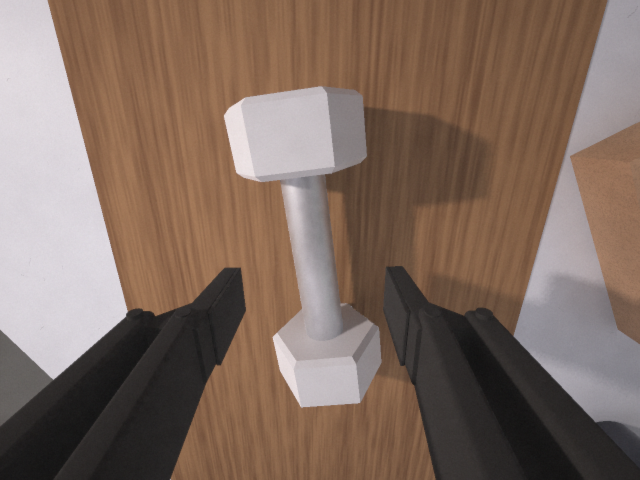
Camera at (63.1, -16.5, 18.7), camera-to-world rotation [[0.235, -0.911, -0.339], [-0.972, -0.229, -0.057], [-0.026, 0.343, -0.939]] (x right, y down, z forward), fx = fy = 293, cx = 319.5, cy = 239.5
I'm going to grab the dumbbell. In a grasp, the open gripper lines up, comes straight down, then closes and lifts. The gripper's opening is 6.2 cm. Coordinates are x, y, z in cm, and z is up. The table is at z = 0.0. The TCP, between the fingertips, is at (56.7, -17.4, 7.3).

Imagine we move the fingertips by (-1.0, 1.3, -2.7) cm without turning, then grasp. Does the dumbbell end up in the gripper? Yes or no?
No

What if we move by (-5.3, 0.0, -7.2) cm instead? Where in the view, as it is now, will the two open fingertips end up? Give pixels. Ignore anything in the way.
(259, 302) and (343, 302)

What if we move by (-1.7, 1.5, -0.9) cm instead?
(212, 302) and (339, 301)

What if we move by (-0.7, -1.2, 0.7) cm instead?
(263, 317) and (408, 316)

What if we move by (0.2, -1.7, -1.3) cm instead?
(285, 279) and (414, 279)
